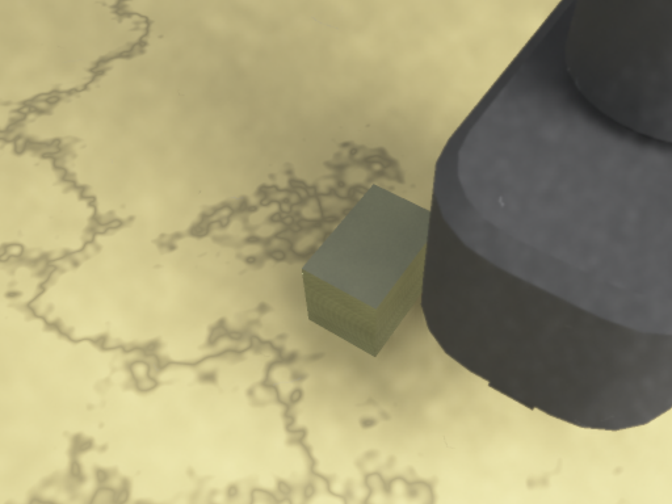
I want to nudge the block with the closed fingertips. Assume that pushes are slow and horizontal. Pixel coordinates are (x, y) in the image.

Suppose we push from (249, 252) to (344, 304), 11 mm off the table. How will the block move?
It slides, and turns counterclockwise by about 25° (seen from above).
